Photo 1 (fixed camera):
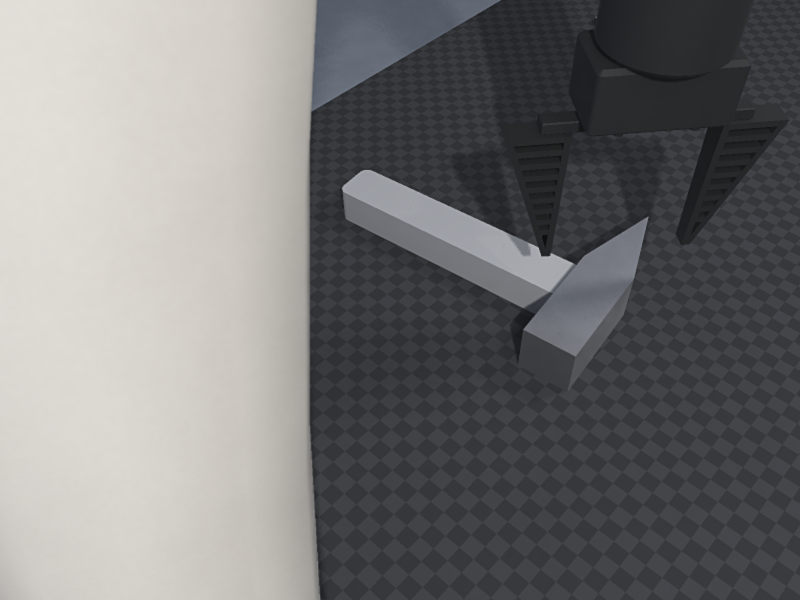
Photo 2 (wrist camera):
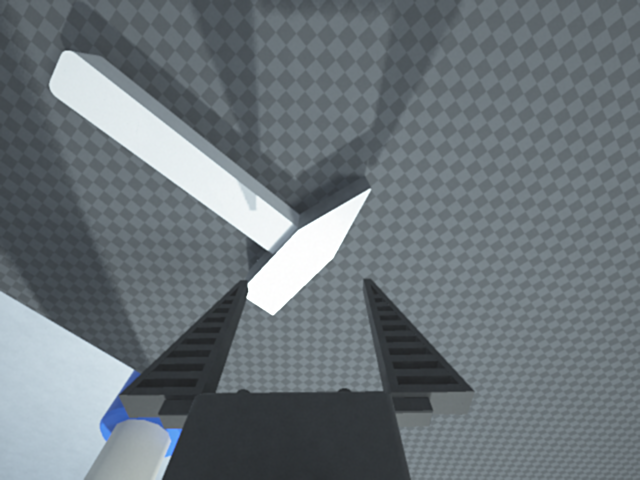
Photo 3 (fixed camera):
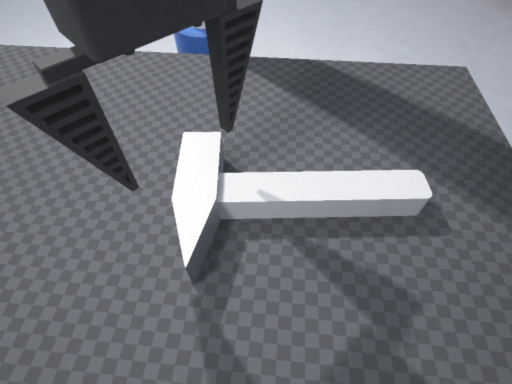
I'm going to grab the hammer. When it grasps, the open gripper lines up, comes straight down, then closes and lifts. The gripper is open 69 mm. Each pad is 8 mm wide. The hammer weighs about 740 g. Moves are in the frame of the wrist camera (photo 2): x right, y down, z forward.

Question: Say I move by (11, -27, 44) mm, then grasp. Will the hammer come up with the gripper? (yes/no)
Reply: no

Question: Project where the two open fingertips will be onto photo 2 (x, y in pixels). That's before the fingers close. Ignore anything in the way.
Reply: (276, 240) and (368, 239)

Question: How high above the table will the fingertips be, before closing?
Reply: 8 mm

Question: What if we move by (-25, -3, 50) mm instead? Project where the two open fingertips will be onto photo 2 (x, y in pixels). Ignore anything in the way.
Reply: (231, 272) and (321, 271)

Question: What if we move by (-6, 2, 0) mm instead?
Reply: (238, 289) and (353, 287)

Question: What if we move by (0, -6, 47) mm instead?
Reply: (263, 268) and (353, 267)

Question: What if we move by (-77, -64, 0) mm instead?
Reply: (121, 179) and (235, 177)

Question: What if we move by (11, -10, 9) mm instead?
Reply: (268, 267) and (377, 266)

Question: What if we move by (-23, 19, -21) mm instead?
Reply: (195, 327) and (325, 326)

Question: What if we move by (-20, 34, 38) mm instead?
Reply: (232, 324) and (327, 323)

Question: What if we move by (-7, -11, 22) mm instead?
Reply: (246, 263) and (348, 262)
